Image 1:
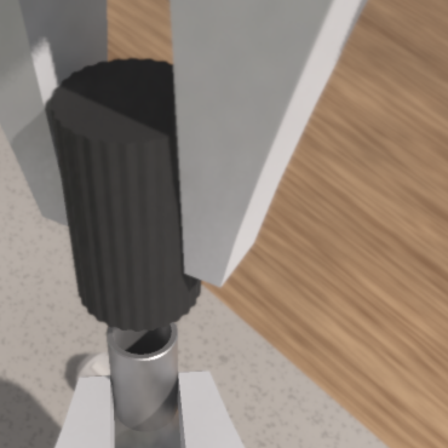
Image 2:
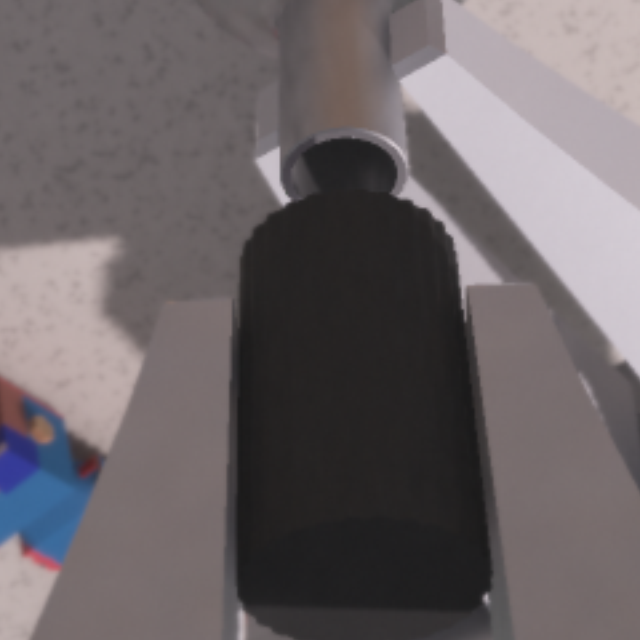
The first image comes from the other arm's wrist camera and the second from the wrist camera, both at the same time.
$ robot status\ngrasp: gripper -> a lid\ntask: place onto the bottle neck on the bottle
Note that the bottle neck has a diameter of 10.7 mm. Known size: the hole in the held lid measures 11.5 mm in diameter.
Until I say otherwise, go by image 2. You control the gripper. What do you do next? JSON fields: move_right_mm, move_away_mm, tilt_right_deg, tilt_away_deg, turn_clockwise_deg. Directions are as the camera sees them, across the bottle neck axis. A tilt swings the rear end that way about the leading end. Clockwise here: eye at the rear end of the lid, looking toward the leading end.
{"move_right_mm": 0.0, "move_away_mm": 0.0, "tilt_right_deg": 0, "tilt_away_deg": 0, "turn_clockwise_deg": 0}
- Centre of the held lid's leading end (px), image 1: (139, 285)
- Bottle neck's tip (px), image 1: (142, 331)
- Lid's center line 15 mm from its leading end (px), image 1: (135, 197)
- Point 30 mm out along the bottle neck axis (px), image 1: (133, 160)
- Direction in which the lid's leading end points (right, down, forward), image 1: [0.03, 0.65, 0.76]
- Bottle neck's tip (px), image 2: (344, 176)
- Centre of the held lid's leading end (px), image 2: (348, 264)
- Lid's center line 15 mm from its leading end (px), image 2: (356, 421)
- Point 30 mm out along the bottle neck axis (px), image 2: (360, 484)
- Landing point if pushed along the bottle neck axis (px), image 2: (344, 176)
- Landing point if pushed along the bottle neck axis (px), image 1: (141, 331)
